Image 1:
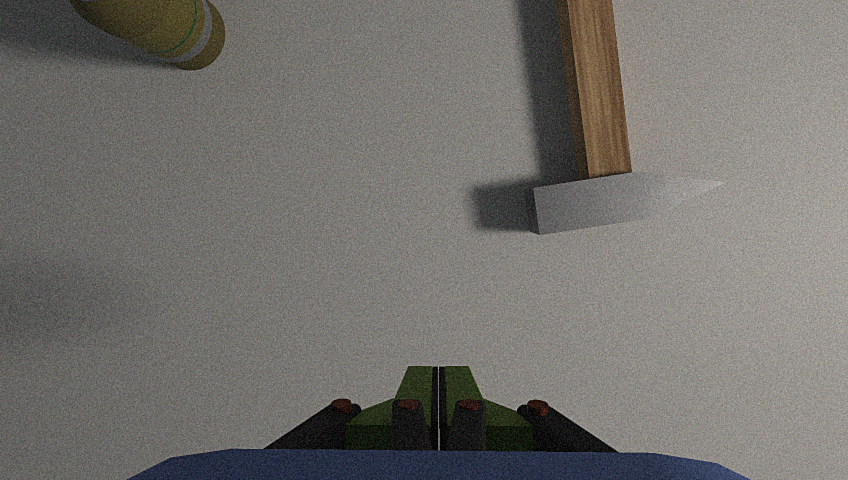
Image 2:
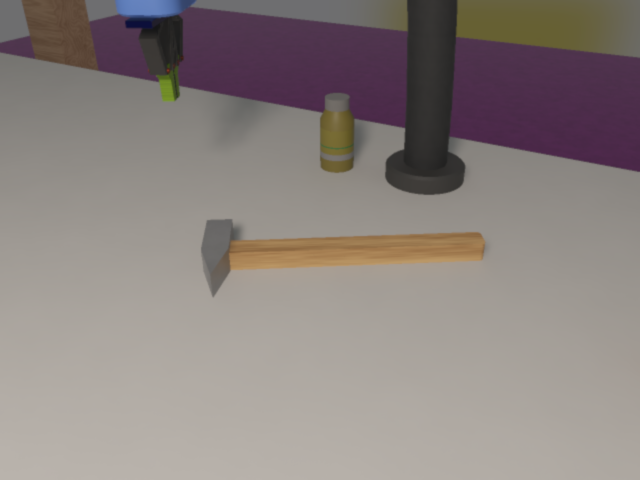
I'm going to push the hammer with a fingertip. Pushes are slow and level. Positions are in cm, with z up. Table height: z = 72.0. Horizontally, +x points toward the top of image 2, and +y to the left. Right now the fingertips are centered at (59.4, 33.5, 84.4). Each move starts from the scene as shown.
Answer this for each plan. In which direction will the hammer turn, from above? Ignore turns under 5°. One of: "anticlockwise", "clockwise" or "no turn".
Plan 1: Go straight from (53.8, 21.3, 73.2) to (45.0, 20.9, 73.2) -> clockwise
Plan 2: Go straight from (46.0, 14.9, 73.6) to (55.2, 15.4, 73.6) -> anticlockwise
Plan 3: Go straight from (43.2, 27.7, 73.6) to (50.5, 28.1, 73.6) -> clockwise
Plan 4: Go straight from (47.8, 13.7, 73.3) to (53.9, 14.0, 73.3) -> anticlockwise
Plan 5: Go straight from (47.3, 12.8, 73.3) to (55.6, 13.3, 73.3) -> anticlockwise
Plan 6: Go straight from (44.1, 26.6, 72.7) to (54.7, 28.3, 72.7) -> clockwise
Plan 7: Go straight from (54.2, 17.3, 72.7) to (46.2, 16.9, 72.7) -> clockwise
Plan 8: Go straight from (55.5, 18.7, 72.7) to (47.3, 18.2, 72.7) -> clockwise
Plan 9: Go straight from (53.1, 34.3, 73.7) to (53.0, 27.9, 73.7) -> clockwise
